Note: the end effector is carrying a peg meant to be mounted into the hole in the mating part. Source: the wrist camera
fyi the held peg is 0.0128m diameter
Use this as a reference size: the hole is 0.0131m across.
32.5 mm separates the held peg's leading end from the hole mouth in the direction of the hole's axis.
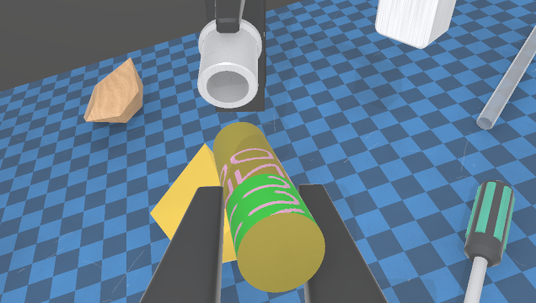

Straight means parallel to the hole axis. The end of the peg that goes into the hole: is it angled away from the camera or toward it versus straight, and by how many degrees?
Away from the camera, 29°

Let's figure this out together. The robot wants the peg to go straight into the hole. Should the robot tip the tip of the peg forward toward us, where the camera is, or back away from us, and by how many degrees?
Forward toward us, 29 degrees.

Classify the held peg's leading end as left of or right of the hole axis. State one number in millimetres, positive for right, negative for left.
4

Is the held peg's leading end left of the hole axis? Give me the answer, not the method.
No

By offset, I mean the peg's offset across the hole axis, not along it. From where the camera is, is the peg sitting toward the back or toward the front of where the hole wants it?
front

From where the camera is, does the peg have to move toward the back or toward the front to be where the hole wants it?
back

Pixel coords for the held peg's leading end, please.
(240, 147)

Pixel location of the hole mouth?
(227, 87)

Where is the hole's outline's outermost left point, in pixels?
(206, 86)

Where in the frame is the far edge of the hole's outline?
(227, 102)

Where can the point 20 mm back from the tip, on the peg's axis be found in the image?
(254, 183)

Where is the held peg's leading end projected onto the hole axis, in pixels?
(222, 172)

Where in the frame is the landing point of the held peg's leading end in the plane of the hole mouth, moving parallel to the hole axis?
(242, 62)
